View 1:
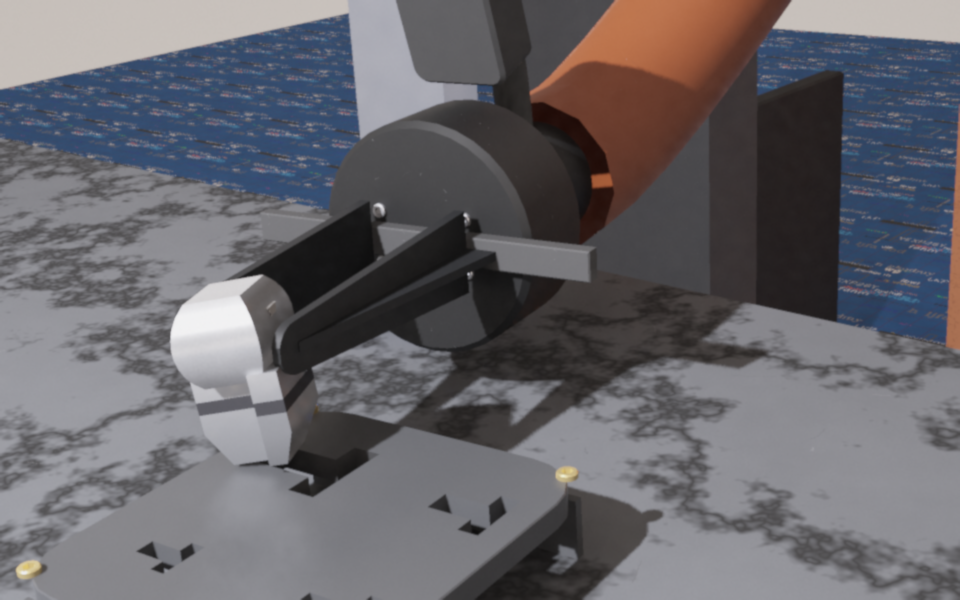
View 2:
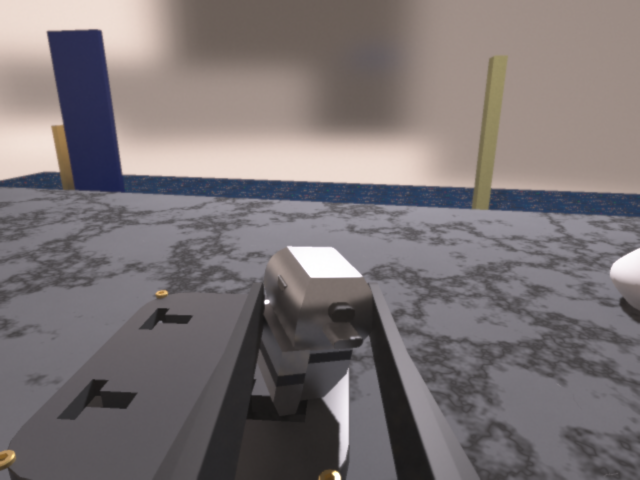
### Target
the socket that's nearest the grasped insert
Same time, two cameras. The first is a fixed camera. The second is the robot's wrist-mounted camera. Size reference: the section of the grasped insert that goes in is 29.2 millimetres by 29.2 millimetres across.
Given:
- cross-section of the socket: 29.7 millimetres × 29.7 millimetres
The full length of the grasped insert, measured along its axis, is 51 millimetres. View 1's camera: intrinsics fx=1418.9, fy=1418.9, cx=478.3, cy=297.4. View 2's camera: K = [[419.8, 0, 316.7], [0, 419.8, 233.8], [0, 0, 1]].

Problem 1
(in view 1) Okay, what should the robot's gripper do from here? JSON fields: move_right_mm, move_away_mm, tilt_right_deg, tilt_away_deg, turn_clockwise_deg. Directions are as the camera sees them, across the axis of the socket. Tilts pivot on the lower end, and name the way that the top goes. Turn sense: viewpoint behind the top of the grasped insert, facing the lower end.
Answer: {"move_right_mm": 11.3, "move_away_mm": -4.1, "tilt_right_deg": 7, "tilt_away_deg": -8, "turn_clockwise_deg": 26}
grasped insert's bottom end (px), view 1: (267,455)
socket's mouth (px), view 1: (307,464)
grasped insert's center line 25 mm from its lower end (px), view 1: (246,375)
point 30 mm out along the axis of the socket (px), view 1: (296,369)
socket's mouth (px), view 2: (263,407)
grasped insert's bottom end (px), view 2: (296,393)
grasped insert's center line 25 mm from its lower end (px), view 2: (308,332)
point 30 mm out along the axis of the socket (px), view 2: (259,330)
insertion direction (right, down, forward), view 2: [0.00, 0.95, 0.31]
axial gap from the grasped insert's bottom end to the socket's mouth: 2.4 mm
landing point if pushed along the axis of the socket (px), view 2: (296,398)
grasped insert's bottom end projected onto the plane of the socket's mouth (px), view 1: (268,463)
